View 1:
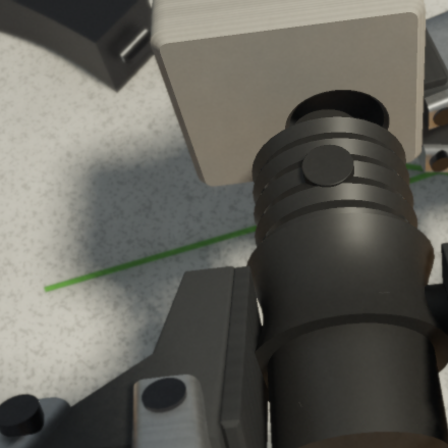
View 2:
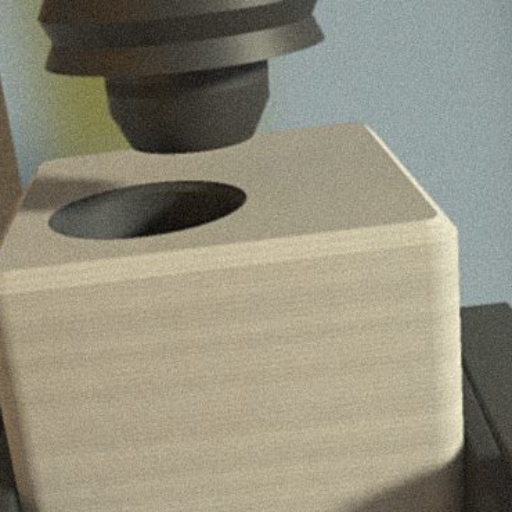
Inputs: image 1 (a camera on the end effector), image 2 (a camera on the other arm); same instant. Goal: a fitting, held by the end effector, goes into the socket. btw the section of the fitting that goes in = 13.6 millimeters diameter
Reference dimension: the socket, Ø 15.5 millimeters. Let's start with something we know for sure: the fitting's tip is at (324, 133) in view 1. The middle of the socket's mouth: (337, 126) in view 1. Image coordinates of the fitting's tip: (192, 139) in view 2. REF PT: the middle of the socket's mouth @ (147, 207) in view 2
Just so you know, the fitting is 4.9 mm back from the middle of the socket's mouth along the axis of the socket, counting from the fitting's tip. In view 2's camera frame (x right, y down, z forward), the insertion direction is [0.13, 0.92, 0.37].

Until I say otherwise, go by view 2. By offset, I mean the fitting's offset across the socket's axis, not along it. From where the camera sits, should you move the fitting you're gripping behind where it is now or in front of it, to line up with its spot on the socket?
In front

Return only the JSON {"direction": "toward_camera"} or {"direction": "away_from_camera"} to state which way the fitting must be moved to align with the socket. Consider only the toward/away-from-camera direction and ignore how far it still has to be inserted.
{"direction": "toward_camera"}

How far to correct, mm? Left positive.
5 mm

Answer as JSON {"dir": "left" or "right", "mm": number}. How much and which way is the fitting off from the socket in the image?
{"dir": "right", "mm": 5}

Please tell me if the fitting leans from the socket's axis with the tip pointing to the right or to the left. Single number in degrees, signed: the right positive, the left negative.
-1
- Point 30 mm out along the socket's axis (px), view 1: (357, 286)
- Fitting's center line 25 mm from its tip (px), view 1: (340, 269)
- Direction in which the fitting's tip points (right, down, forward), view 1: [-0.08, -0.83, 0.55]
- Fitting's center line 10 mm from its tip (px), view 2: (180, 18)
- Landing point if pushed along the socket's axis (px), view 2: (199, 195)
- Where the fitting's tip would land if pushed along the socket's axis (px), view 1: (322, 109)

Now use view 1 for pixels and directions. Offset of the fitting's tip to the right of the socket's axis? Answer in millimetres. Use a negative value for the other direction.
-2

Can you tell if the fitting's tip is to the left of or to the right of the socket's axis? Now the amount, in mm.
2 mm left
